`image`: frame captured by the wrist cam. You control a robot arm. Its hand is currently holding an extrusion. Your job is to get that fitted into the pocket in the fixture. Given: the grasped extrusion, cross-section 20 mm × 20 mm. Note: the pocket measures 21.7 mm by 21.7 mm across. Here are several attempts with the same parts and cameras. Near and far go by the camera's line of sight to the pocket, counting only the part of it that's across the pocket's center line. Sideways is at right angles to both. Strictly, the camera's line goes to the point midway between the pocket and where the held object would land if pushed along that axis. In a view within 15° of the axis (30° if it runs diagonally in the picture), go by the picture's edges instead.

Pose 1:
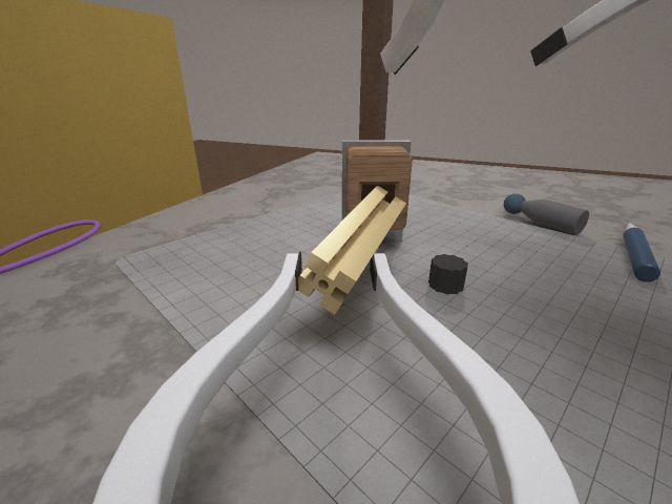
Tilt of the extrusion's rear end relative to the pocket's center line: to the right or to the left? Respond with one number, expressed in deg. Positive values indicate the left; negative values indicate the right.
21
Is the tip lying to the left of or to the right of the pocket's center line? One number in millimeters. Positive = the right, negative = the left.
1.9
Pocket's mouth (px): [378, 201]
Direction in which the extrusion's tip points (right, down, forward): [0.37, -0.43, 0.82]

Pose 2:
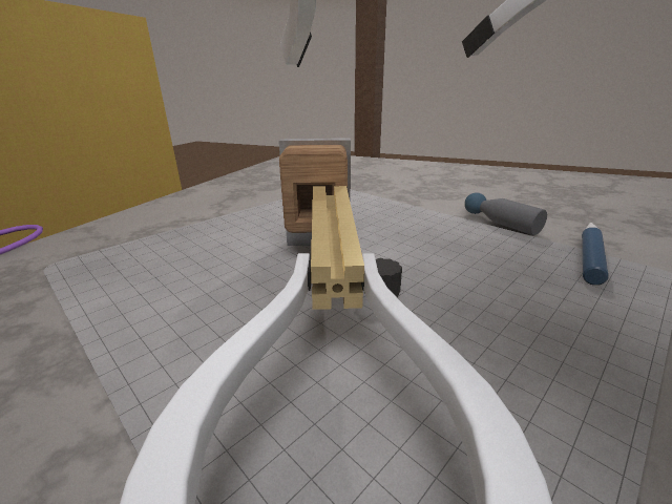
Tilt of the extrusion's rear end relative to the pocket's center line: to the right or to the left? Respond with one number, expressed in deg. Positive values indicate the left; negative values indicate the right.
-3
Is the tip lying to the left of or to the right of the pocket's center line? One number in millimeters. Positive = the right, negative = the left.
9.1
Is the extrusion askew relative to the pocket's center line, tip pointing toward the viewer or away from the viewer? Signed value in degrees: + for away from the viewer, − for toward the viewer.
-3
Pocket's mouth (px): [314, 202]
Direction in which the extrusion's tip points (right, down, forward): [-0.05, -0.49, 0.87]

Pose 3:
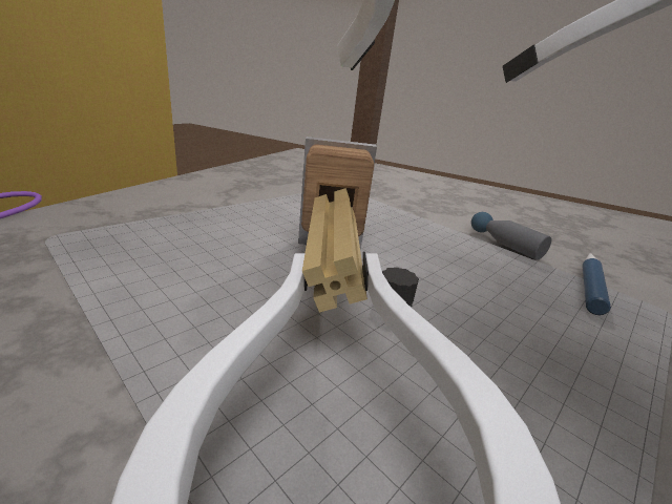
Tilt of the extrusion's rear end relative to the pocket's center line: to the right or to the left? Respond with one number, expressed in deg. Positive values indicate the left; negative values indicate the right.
0
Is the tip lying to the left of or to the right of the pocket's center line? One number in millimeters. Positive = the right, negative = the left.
-0.2
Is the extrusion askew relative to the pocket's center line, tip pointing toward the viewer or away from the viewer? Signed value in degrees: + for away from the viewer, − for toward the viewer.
0
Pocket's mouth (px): [335, 204]
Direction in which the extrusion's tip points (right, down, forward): [0.00, -0.44, 0.90]

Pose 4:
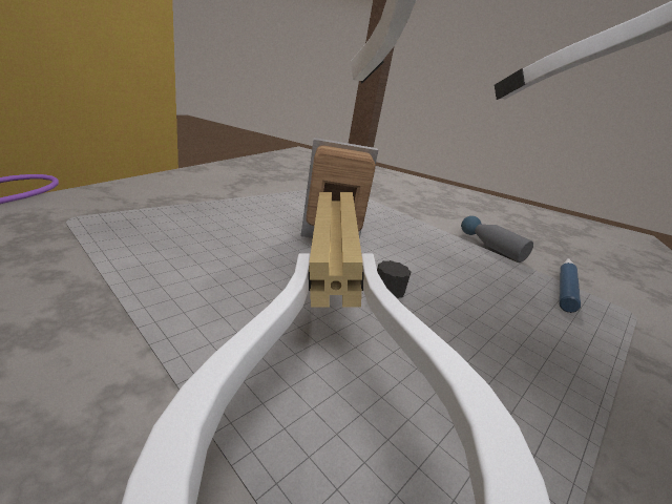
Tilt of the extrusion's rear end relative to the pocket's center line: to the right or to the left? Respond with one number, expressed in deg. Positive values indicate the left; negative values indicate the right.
0
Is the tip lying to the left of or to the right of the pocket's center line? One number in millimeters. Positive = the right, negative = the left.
-1.6
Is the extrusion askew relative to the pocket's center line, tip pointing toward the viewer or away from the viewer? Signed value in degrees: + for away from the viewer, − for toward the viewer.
0
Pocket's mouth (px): [338, 201]
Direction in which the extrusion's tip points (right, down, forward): [0.00, -0.44, 0.90]

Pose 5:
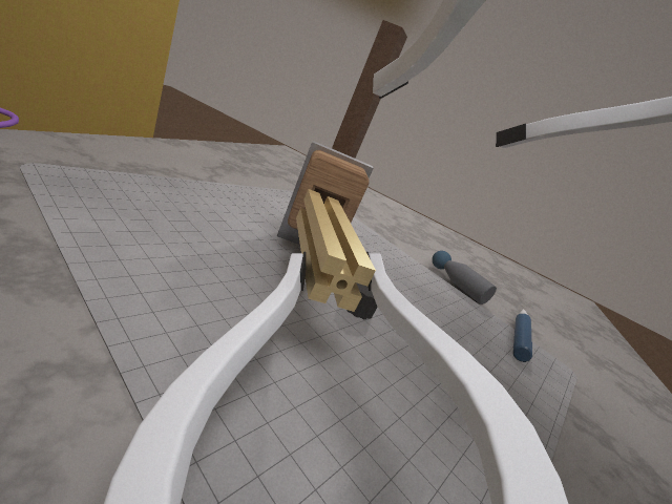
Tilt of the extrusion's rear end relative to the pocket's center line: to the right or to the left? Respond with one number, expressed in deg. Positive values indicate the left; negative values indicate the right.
-8
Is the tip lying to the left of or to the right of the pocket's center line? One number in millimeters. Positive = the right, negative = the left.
-4.8
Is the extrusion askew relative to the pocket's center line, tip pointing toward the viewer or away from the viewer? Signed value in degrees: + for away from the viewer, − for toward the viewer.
0
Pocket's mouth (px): [324, 209]
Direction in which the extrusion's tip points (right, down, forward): [-0.15, -0.43, 0.89]

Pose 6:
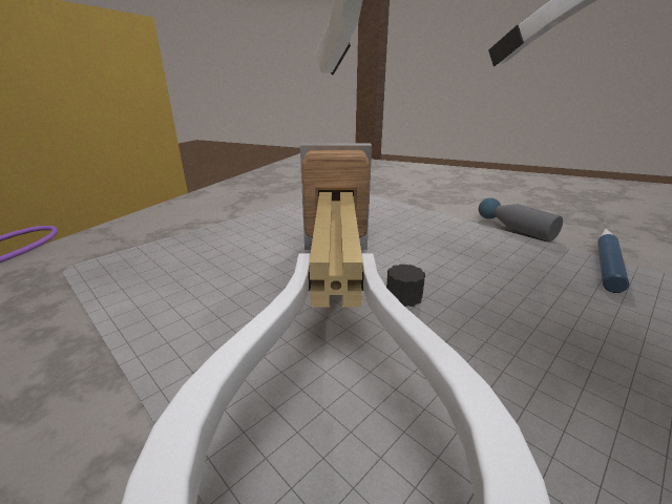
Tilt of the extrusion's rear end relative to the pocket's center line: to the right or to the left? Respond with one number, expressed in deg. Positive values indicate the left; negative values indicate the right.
0
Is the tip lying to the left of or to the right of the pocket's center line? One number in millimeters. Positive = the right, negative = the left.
0.0
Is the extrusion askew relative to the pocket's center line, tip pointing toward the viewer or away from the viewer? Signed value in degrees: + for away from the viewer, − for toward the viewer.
0
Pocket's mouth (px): [335, 207]
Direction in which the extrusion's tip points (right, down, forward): [0.00, -0.44, 0.90]
